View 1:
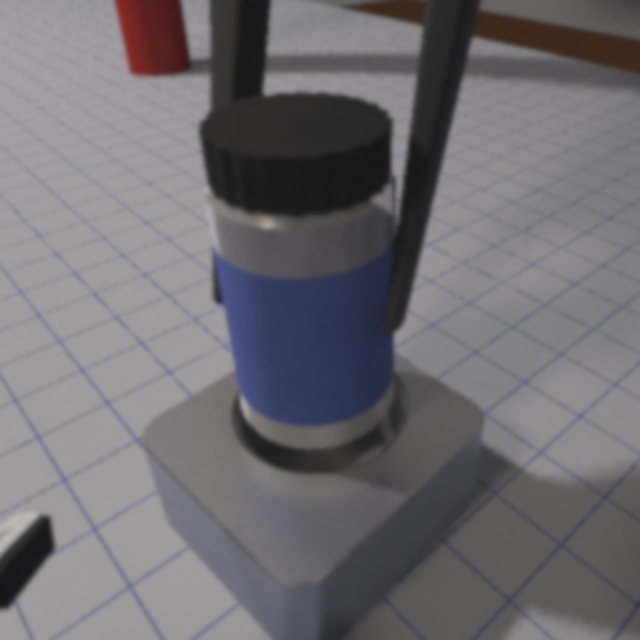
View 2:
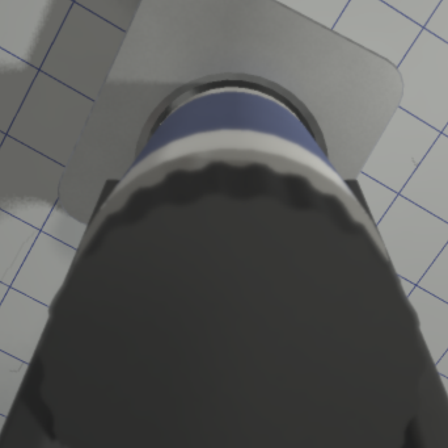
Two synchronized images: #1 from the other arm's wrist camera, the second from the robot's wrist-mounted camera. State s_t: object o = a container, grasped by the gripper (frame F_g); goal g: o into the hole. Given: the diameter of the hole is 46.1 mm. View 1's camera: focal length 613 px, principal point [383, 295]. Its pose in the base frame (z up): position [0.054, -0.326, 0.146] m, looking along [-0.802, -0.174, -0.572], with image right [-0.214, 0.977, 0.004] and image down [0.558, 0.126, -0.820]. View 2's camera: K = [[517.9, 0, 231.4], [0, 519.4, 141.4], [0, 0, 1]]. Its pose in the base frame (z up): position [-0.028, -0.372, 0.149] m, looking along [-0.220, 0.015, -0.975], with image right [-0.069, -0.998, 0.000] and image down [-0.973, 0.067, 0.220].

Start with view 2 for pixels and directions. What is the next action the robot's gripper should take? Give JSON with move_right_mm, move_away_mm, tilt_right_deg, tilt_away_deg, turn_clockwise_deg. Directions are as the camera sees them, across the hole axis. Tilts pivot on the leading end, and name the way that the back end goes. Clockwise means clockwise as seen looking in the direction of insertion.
{"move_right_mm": -0.1, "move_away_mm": 1.4, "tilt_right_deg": 0, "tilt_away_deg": 0, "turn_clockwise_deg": 0}
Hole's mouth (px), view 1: [321, 403]
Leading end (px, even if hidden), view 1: [318, 395]
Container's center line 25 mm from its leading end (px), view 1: [312, 324]
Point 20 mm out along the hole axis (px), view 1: [317, 349]
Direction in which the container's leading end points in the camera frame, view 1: [0.00, 0.82, 0.57]
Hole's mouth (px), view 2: [231, 170]
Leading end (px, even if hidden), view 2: [231, 169]
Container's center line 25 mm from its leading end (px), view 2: [231, 203]
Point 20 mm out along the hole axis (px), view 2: [231, 195]
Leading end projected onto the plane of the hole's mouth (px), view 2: [231, 165]
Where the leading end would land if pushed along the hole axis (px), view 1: [319, 406]

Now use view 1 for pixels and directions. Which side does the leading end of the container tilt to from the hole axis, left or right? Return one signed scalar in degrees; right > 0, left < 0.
0
